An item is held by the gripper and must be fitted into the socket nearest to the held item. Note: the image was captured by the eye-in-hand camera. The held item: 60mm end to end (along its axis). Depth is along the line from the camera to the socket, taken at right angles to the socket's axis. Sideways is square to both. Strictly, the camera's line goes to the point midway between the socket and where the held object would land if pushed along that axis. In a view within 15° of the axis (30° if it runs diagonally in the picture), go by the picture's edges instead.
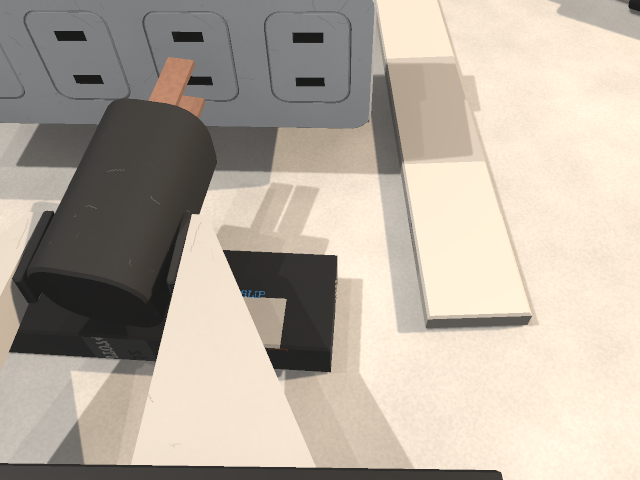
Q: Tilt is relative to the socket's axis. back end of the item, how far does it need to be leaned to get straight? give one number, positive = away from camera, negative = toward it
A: -12°
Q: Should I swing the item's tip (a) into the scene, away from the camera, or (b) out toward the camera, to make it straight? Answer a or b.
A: a
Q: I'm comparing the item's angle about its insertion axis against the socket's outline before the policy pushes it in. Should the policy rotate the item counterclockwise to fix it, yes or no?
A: Yes.
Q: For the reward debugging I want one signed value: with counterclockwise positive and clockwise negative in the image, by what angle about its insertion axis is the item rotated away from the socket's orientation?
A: -2°
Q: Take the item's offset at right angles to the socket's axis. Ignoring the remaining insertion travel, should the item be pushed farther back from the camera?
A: No.
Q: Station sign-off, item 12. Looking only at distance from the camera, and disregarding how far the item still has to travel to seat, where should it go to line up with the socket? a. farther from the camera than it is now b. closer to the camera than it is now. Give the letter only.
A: b
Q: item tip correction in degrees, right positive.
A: -3
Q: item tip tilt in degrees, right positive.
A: 3
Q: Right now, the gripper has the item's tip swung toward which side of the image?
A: Right
